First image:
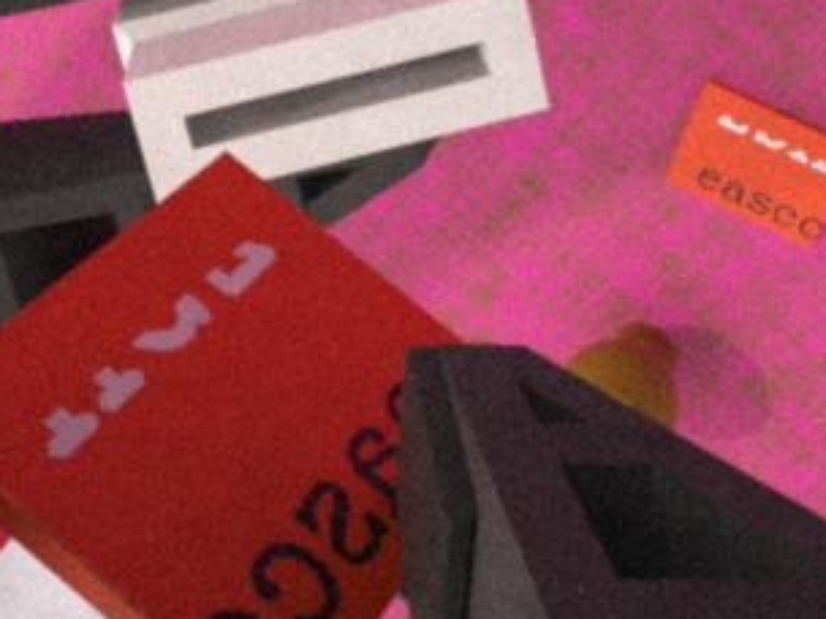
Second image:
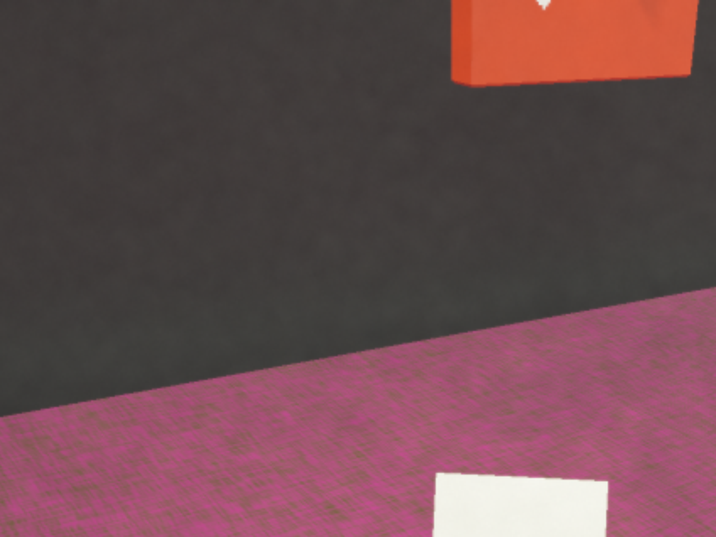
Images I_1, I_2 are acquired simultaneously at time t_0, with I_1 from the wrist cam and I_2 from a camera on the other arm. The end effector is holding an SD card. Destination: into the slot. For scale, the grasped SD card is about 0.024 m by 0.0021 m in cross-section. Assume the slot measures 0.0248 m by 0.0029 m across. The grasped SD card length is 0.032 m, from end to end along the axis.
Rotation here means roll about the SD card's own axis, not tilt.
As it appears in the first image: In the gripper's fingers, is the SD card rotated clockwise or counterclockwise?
Clockwise
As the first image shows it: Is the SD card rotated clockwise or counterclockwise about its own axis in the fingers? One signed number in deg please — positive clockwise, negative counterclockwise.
+27.5
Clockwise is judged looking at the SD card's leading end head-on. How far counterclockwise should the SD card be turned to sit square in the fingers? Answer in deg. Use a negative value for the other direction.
-27.5
